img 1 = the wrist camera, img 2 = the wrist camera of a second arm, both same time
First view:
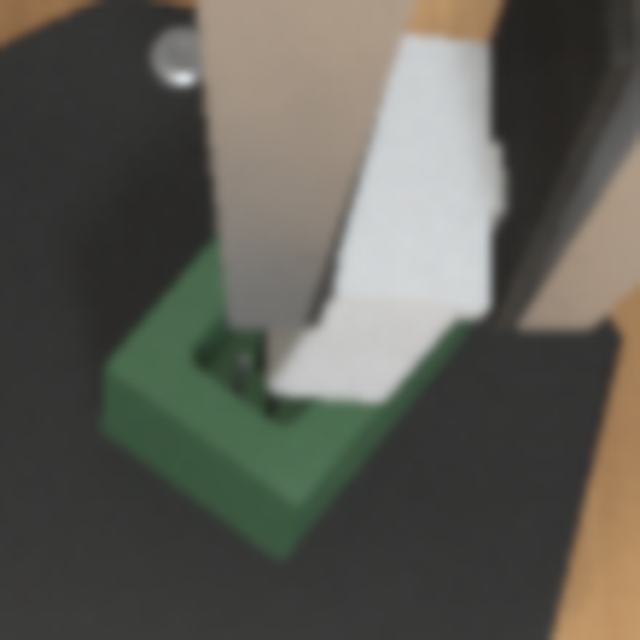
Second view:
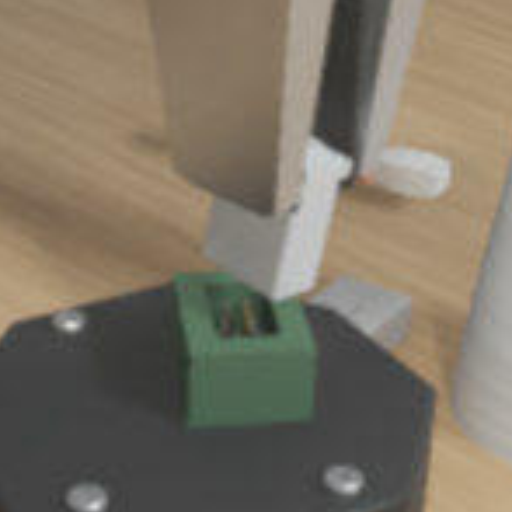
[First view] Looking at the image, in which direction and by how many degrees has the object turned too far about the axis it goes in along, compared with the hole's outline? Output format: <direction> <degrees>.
counterclockwise 36.6
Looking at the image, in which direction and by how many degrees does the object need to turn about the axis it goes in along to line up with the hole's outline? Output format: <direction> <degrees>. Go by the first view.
clockwise 36.6
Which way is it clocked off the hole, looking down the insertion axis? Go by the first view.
Counterclockwise
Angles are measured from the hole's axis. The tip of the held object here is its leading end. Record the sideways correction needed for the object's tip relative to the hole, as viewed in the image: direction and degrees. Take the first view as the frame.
Right, 8.3°
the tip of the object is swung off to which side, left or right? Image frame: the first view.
left
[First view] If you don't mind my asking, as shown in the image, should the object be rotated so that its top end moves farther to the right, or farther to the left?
Its top end should move 8.3° farther to the left.
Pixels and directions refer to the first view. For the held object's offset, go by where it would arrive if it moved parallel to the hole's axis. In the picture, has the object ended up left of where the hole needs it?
No
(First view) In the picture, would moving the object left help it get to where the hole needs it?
Yes
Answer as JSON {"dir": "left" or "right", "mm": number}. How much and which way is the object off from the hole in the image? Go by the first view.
{"dir": "right", "mm": 1}
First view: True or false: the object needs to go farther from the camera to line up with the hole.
True
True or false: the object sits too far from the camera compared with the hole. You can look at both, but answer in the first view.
False
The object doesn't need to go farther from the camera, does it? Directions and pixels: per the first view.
Yes, it does.
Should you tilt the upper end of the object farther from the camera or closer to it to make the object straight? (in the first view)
farther
